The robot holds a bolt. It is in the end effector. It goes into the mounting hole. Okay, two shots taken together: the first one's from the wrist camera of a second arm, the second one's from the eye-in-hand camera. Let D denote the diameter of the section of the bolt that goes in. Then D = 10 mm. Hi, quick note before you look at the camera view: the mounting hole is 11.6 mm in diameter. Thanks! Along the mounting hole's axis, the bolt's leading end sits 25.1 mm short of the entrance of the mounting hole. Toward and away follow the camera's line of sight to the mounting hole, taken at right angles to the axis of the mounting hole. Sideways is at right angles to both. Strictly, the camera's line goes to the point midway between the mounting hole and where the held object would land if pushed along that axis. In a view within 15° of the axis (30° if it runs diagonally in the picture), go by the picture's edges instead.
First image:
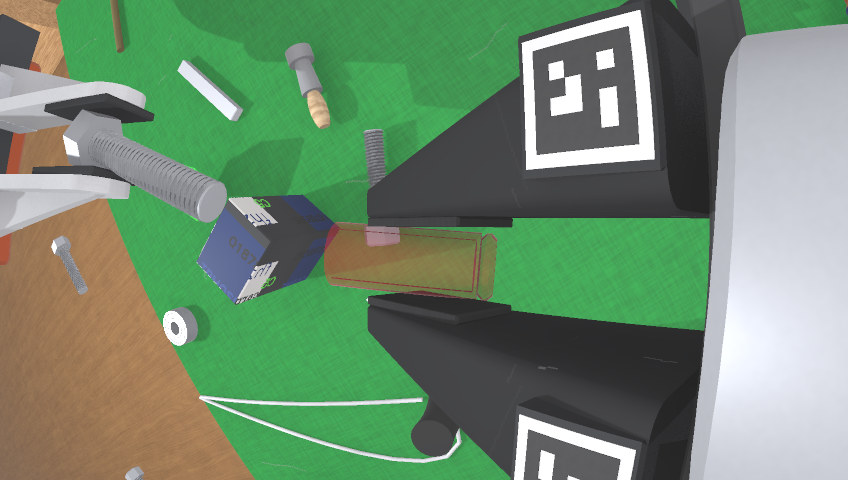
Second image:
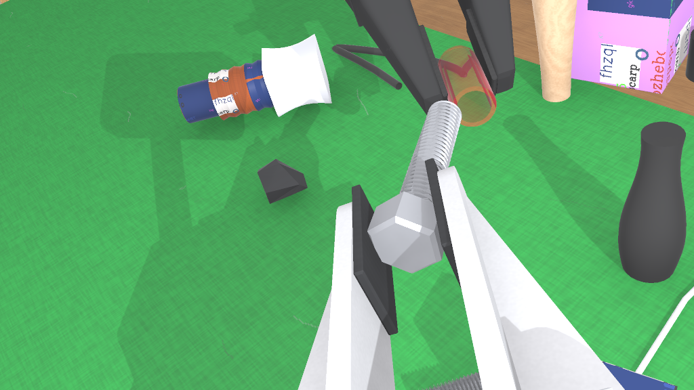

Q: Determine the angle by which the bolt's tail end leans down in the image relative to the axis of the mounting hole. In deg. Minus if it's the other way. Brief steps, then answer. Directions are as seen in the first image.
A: Tip at x=213, y=203
50 mm back along its center line: x=93, y=141
If it were straight, that would be at x=80, y=196
The difference has a component of 55.8 px up in the image
At about 3.57 px/mm, that's 55.8 / 3.57 = 15.6 mm
Its tail end leans asin(15.6 / 50) = 18° that way, so its tip points down in the image
Answer: -18
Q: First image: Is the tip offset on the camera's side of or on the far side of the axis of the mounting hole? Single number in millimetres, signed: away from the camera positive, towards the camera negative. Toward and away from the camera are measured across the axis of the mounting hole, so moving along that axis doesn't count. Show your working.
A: The first image: tip at x=213, y=203, mounting hole at x=335, y=253
The second image: tip at x=445, y=114, mounting hole at x=473, y=106
Let g be the gap along the axis, d the offset away from the first image's camera, and s the offset downward in the first image
s ≈ -9.1 mm
In the first image it looks 28.7 mm out along the axis: 0.94 g - 0.34 d - 0.02 s = 28.7
In the second image it looks -1.1 mm out along the axis: 0.48 g + 0.87 d + 0.05 s = -1.1
Solving: g = 25.1 mm, d = -14.6 mm
Answer: -14.6
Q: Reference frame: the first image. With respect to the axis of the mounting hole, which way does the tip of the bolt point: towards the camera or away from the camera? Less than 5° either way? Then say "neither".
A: neither
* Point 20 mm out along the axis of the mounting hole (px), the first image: x=260, y=246
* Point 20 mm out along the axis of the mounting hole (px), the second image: x=485, y=136
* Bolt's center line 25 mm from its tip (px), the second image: x=428, y=167
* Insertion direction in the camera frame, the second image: [-0.01, -0.57, 0.82]
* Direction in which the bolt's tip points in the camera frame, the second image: [0.28, -0.64, 0.71]
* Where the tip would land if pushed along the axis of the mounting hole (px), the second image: x=434, y=77
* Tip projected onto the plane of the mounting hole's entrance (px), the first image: x=314, y=209
